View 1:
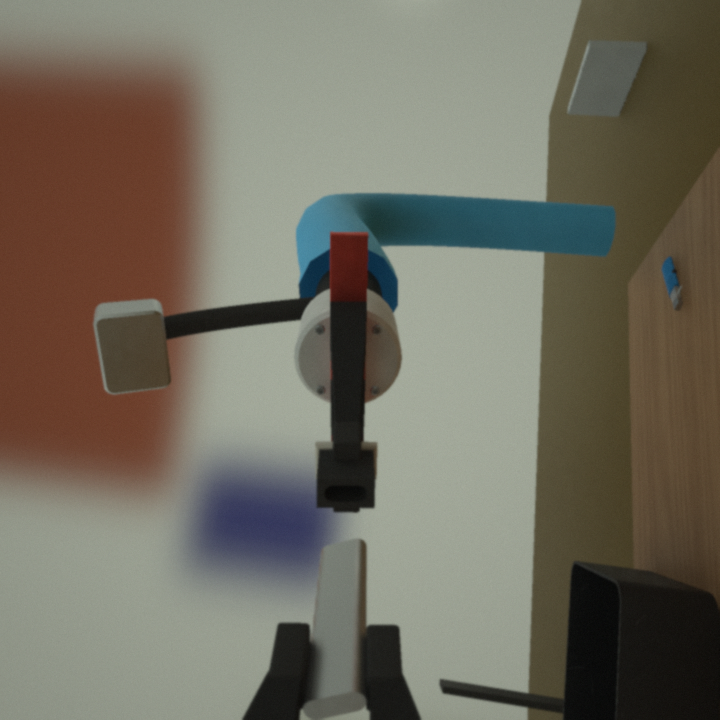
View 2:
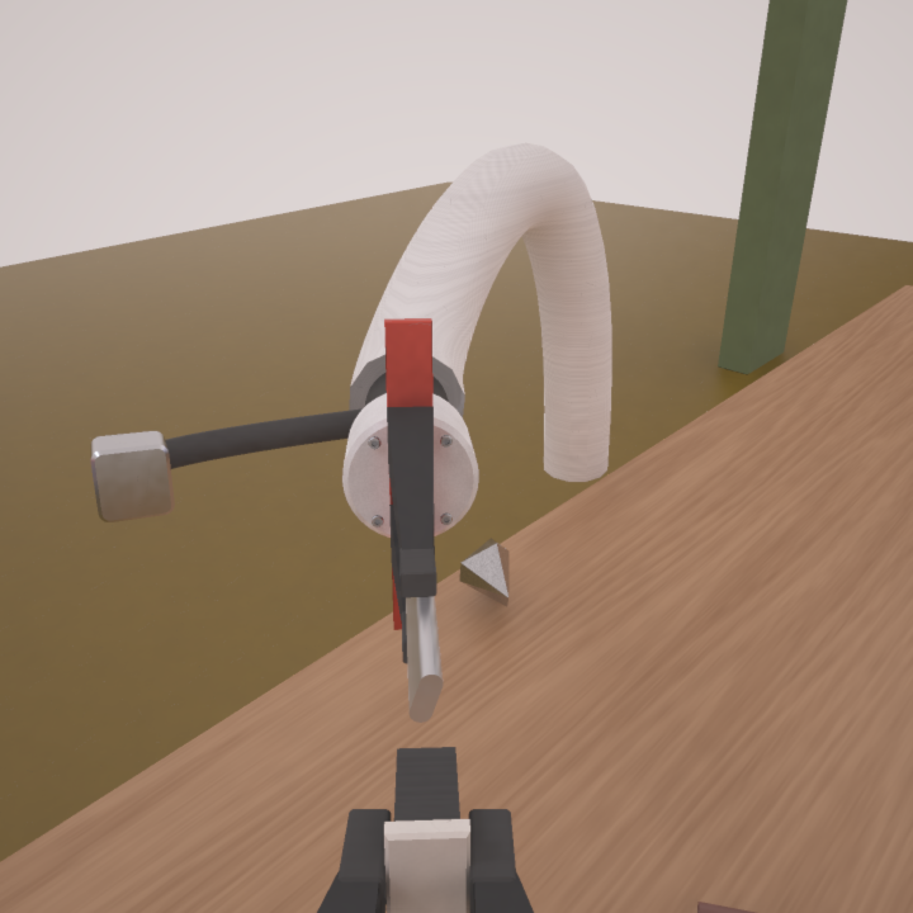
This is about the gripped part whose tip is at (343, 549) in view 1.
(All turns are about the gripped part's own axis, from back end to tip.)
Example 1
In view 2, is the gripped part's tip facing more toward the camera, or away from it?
toward
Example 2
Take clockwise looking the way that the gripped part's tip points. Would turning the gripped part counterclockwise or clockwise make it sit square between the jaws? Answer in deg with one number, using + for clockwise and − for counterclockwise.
18
